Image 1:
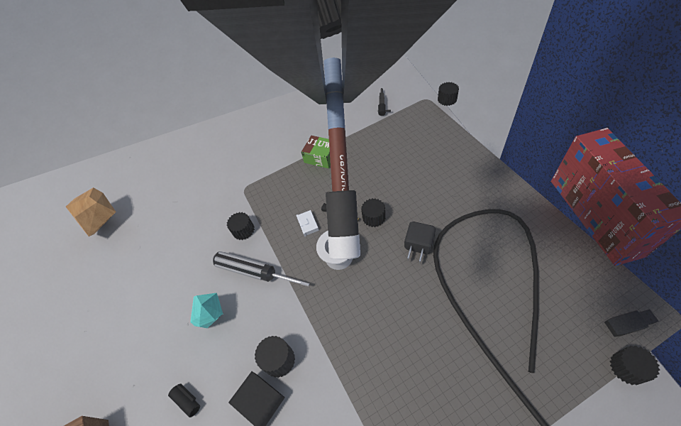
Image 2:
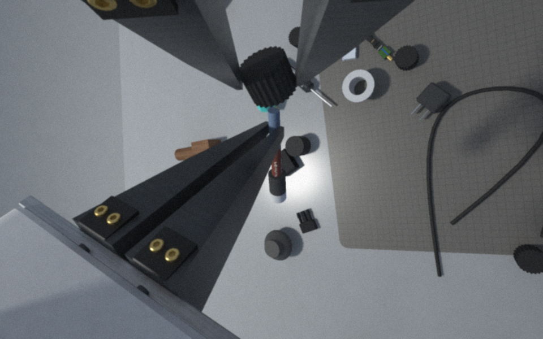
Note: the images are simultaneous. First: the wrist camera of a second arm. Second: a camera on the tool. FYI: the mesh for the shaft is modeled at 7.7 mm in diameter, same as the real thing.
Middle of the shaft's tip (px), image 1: (332, 61)
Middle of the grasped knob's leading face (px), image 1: (334, 28)
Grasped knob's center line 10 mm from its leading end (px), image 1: (326, 5)
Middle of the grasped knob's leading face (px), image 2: (274, 91)
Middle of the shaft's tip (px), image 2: (273, 110)
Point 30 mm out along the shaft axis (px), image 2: (271, 65)
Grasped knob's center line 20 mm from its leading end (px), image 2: (261, 62)
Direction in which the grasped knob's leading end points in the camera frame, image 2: [0.38, 0.60, 0.71]
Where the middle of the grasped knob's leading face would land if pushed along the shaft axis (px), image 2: (275, 111)
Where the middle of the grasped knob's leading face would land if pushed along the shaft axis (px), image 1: (336, 60)
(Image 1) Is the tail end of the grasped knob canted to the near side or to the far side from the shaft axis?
Near side
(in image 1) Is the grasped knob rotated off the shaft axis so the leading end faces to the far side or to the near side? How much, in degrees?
Far side, 13.0°
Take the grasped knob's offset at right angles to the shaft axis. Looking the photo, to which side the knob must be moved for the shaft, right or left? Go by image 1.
Left
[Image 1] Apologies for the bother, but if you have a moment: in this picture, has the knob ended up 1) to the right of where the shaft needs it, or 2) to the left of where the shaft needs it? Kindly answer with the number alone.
1
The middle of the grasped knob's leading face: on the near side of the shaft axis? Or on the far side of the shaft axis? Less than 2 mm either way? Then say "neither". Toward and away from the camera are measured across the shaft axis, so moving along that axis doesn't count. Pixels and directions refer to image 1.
neither
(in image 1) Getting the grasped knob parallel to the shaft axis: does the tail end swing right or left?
Right
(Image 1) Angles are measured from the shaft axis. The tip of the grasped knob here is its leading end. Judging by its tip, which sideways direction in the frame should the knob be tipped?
Left
